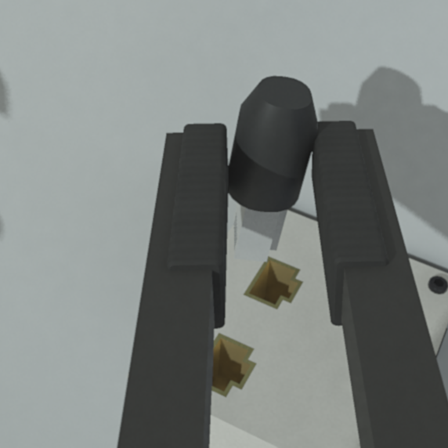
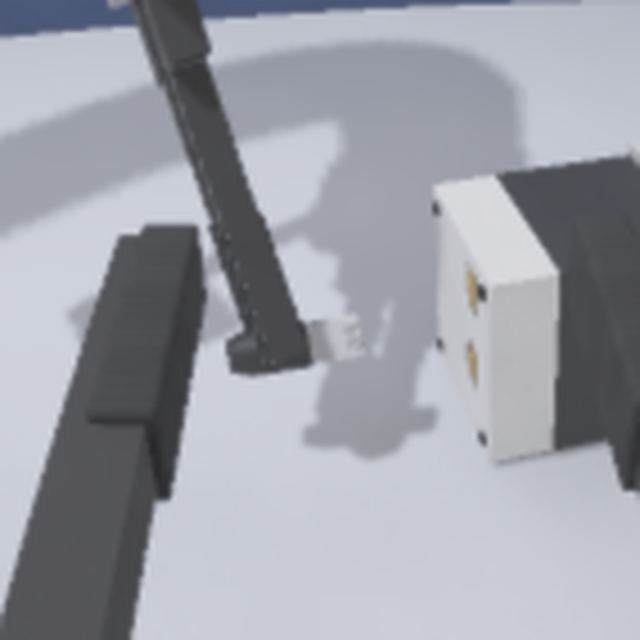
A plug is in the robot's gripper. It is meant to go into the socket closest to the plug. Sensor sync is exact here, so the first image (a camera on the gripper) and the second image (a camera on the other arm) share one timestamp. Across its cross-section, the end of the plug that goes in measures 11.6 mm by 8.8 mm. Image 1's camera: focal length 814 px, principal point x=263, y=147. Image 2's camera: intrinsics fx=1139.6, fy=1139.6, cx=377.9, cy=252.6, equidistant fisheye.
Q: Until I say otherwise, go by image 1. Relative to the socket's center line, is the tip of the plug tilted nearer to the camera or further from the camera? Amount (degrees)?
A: Nearer, 1°
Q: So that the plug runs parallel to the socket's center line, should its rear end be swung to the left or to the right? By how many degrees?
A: Left, 5°
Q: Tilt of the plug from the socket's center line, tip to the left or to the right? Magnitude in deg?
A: Left, 5°
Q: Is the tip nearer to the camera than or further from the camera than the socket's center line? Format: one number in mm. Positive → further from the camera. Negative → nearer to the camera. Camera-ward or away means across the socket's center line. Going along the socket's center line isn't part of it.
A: 7.9
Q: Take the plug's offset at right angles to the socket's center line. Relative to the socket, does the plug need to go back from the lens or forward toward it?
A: Forward toward the lens, 7.9 mm.
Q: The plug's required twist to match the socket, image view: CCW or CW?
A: CW
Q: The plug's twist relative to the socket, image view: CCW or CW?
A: CCW
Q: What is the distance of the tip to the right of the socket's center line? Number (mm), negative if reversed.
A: 3.5
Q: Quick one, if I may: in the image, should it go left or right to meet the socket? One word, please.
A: left
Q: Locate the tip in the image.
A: x=249, y=239
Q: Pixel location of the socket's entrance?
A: x=222, y=364
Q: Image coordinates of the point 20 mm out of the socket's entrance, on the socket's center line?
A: x=226, y=310
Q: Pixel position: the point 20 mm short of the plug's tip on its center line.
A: x=266, y=169
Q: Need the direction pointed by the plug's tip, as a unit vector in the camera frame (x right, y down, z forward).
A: [-0.17, 0.75, 0.64]
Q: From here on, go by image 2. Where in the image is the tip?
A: x=359, y=334
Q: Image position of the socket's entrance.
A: x=472, y=290
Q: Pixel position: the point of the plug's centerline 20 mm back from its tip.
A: x=291, y=346
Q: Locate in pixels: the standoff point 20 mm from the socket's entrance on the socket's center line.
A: x=405, y=301
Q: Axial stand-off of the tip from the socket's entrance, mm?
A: 33.8 mm
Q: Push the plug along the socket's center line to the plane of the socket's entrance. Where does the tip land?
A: x=472, y=314
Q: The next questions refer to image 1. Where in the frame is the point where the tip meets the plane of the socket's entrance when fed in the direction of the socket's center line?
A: x=239, y=336
